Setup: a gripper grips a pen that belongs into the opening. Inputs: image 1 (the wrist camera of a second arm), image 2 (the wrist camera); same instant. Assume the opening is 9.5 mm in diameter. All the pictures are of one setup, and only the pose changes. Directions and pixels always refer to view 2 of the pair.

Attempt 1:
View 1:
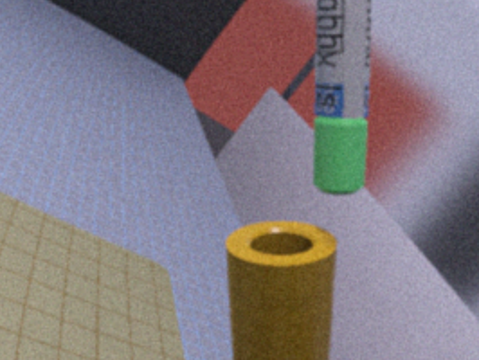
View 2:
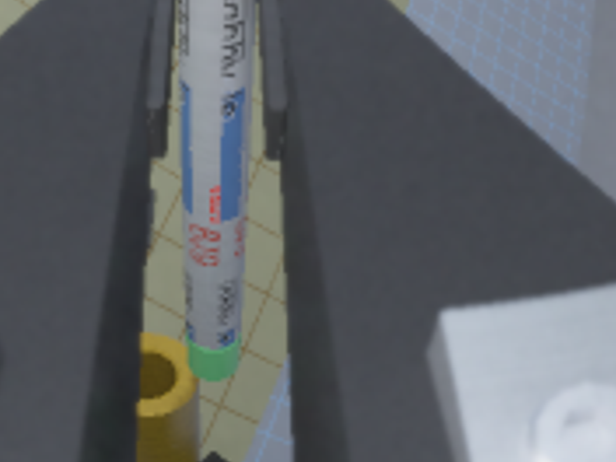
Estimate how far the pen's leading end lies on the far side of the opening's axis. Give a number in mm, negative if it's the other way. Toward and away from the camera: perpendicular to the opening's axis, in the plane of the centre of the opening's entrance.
-1.7

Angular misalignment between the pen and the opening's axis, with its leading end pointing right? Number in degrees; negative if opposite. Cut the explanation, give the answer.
0

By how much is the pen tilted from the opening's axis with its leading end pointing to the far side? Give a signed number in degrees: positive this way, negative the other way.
0

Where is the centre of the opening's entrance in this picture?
[147, 373]

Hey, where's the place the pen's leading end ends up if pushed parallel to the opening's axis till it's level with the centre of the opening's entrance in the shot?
[213, 380]

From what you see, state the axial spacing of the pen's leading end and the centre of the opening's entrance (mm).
6.3 mm

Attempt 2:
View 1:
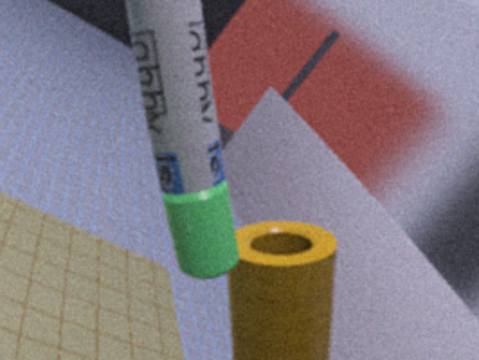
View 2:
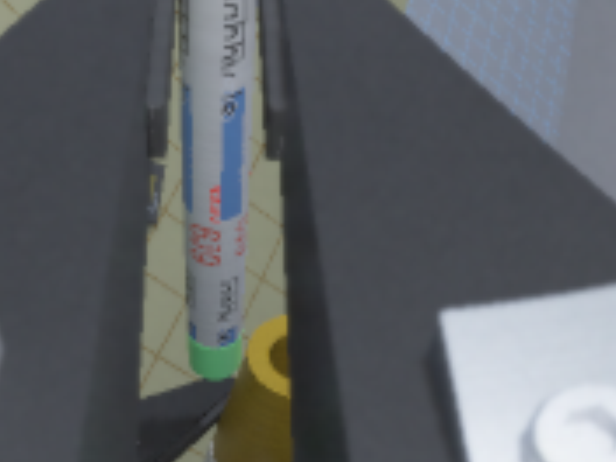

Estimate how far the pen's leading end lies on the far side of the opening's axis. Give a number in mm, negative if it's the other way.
-6.5

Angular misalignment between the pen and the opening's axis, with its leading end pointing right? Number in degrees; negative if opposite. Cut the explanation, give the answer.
8

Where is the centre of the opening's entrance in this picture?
[299, 355]

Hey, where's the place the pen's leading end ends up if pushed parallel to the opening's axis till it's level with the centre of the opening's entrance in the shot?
[214, 362]

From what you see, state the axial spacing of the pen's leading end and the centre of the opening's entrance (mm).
0.6 mm

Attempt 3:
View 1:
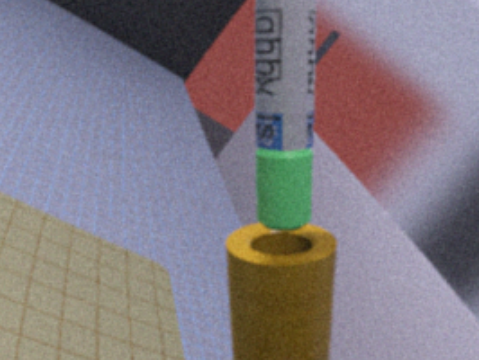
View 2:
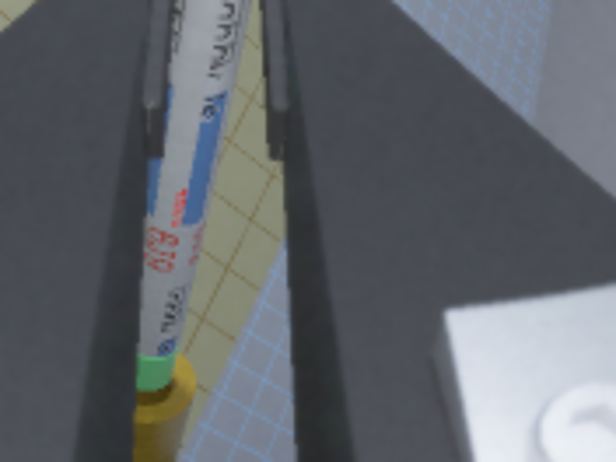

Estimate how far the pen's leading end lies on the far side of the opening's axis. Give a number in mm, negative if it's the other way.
-0.1

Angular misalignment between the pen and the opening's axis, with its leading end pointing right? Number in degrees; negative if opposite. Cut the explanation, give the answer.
0

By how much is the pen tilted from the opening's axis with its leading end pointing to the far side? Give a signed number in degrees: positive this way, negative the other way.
0

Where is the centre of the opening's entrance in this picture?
[142, 379]

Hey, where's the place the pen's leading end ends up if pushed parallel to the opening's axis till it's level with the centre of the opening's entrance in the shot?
[144, 380]

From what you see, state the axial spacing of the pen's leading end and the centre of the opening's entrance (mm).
2.7 mm
